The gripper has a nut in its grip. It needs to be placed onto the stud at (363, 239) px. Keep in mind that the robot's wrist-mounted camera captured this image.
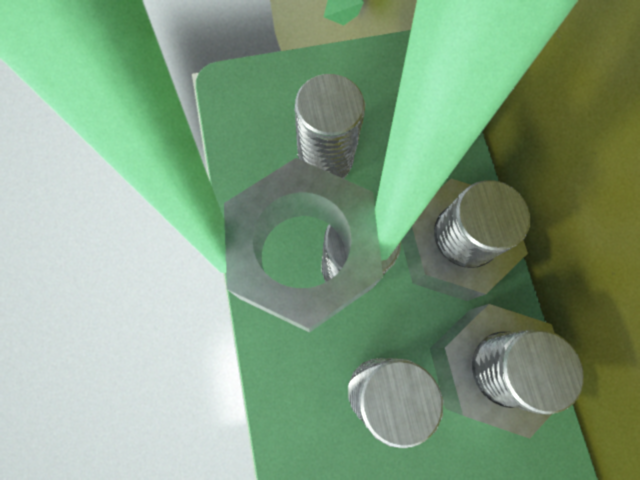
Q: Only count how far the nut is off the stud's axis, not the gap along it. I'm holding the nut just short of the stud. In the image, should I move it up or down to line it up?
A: up

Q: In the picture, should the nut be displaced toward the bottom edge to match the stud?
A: No

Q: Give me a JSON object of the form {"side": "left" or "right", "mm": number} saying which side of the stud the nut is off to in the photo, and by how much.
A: {"side": "left", "mm": 18.0}

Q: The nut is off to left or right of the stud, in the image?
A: Left

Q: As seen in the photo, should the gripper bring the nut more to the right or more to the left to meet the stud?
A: It should bring it more to the right.
